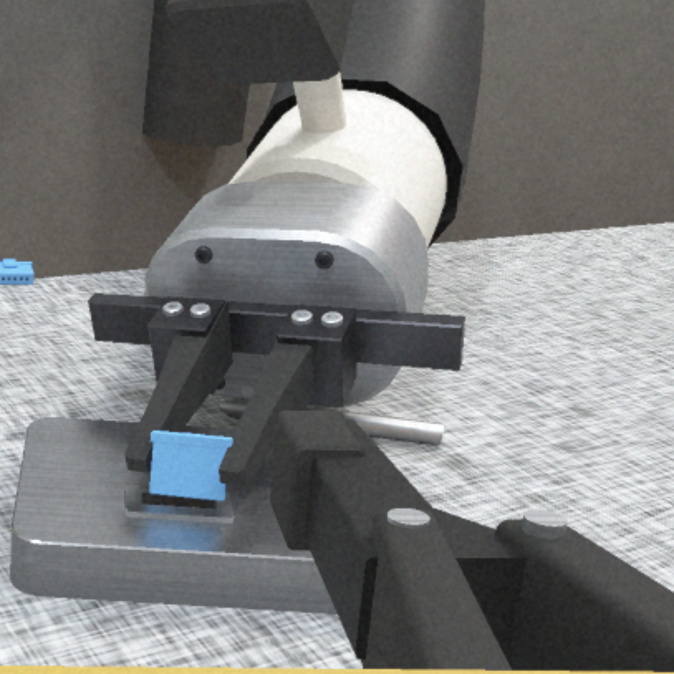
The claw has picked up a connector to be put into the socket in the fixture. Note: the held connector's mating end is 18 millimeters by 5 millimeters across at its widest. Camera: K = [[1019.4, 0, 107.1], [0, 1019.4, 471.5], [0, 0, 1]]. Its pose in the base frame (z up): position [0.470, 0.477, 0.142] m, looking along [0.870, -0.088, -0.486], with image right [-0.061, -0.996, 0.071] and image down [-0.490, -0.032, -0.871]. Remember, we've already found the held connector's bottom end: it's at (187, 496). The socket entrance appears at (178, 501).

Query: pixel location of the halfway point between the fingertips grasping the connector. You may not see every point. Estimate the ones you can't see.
(182, 471)
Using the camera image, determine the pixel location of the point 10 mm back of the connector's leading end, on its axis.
(190, 455)
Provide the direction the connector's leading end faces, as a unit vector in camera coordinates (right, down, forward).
[-0.07, 0.99, 0.15]
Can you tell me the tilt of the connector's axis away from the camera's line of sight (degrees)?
80°
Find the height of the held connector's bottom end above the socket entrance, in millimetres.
1 mm
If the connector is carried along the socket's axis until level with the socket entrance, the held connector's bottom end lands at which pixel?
(186, 501)
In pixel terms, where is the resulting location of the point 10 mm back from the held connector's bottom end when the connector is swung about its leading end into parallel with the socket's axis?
(192, 459)
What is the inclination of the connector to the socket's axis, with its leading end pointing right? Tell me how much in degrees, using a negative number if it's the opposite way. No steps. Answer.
+2
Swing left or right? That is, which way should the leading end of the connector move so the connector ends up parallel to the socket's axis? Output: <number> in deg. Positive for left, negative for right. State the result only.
+2
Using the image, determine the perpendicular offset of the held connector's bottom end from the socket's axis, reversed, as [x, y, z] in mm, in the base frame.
[0.0, 1.9, 0.0]
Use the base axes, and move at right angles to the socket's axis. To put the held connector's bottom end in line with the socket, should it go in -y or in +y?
+y
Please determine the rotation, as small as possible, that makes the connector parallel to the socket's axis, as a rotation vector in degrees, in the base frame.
[-1, -20, 0]
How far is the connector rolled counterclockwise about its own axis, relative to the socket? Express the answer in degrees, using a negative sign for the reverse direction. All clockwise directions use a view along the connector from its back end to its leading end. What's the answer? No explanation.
-12
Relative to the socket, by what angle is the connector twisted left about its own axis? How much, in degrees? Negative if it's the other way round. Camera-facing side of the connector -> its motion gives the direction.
+12
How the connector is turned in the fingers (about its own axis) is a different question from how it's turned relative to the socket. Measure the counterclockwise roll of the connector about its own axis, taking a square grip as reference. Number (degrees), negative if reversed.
+14
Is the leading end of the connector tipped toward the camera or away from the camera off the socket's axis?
toward
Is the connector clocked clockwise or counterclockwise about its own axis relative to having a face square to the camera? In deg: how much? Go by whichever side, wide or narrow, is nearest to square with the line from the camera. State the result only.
clockwise, 5°
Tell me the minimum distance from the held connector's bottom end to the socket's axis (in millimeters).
2 mm
